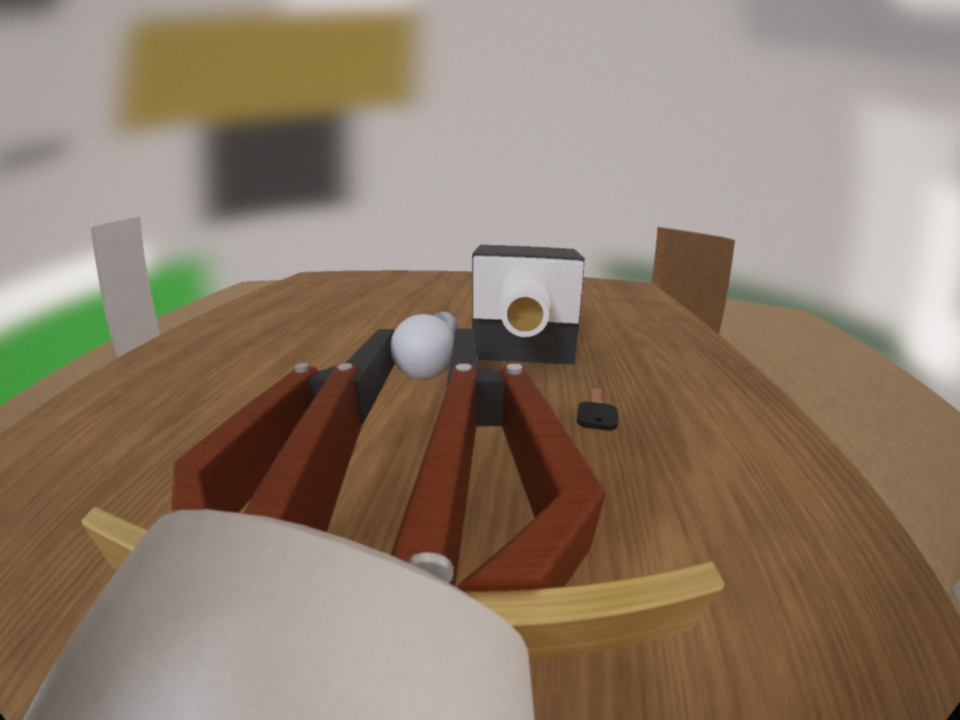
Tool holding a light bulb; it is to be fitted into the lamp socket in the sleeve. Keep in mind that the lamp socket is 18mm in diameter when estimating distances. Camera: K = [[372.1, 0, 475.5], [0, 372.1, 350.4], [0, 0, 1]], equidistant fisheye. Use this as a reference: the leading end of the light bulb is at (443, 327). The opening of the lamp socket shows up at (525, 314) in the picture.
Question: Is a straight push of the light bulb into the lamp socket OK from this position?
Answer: No. Swing the light bulb's tail end 4 degrees right and 5 degrees to the far side, pivoting on its leading end. Move the light bulb 37 mm right and 19 mm to the near side. Then slide it straight in.
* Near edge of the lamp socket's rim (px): (531, 297)
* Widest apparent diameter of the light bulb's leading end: 30 px
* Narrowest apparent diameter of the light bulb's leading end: 28 px
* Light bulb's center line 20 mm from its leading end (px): (432, 337)
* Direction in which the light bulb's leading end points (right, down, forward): [0.16, -0.29, 0.94]
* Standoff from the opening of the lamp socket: 1 mm
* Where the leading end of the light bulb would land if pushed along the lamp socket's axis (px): (444, 327)
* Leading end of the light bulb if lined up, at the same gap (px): (525, 315)
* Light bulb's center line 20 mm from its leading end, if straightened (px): (435, 342)
